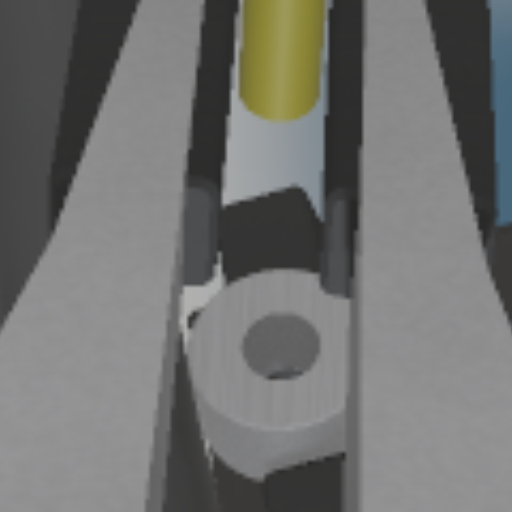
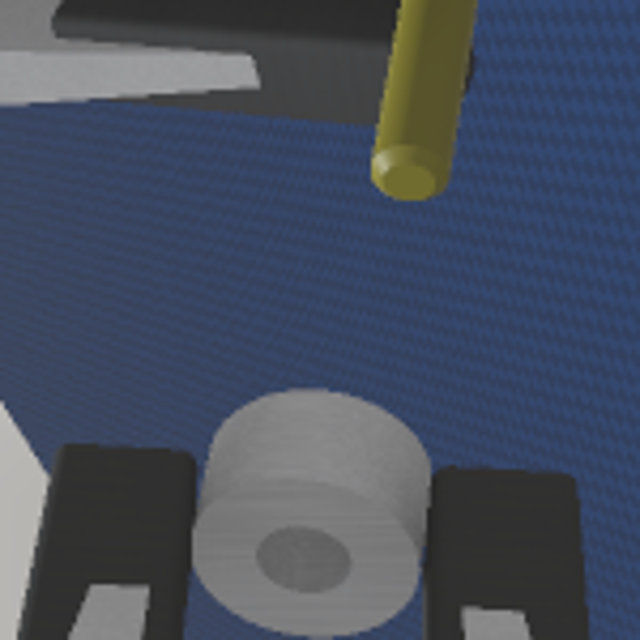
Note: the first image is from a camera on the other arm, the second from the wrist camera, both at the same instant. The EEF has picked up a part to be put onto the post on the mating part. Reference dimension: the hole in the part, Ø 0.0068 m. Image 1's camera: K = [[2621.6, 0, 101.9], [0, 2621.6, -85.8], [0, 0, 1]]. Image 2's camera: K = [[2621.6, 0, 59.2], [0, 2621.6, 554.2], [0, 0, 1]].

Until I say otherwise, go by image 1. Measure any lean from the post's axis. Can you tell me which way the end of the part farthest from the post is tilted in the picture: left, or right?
Right
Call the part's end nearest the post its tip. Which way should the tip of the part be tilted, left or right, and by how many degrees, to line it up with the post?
Right, 7 degrees
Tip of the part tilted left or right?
Left
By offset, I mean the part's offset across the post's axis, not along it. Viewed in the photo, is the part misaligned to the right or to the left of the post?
Right
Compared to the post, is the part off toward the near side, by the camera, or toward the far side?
Toward the near side, 2.4 mm.
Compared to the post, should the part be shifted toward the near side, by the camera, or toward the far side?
Toward the far side, 2.4 mm.
